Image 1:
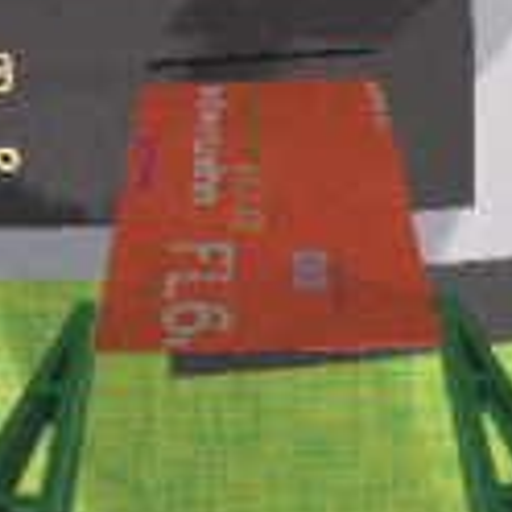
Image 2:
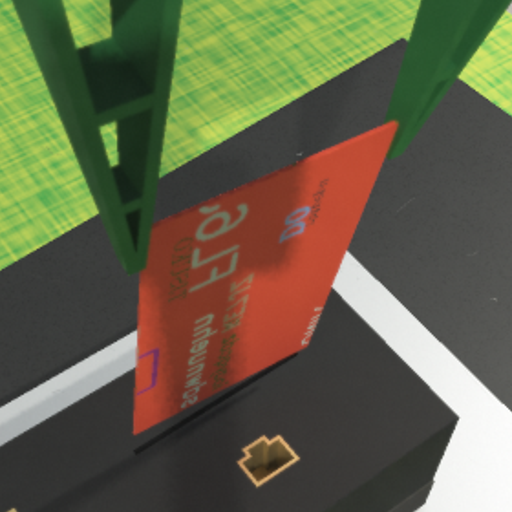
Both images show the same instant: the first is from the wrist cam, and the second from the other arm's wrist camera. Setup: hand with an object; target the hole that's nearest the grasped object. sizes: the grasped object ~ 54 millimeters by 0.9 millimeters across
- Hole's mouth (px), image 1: (260, 57)
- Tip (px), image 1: (259, 83)
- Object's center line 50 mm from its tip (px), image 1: (263, 214)
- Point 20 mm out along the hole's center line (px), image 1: (256, 87)
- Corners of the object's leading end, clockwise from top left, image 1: (146, 84), (372, 77), (372, 81), (146, 88)
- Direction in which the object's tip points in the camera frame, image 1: [0.03, -0.41, 0.91]
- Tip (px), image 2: (223, 387)
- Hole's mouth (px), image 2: (218, 401)
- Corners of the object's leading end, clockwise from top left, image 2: (137, 430), (301, 346), (303, 348), (139, 432)
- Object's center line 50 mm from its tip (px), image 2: (249, 284)
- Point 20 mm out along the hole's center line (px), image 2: (216, 360)
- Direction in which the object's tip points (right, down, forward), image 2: [-0.14, 0.39, 0.91]
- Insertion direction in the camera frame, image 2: [-0.01, 0.48, 0.88]
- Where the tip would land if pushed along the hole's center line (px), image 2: (224, 407)
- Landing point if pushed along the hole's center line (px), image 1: (261, 68)
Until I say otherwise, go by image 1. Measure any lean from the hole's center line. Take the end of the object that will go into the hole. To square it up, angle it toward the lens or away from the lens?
Away from the lens
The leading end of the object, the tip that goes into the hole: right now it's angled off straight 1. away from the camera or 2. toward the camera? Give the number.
2
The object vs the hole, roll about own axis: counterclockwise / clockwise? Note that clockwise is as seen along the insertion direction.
Clockwise
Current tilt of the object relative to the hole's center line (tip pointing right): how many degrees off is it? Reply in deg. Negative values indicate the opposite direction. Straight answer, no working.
-4.5
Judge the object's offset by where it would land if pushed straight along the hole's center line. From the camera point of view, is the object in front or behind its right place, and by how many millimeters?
Behind, 2.6 mm
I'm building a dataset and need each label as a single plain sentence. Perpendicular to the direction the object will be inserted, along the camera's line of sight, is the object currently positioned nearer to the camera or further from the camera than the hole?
It is positioned further from the camera.
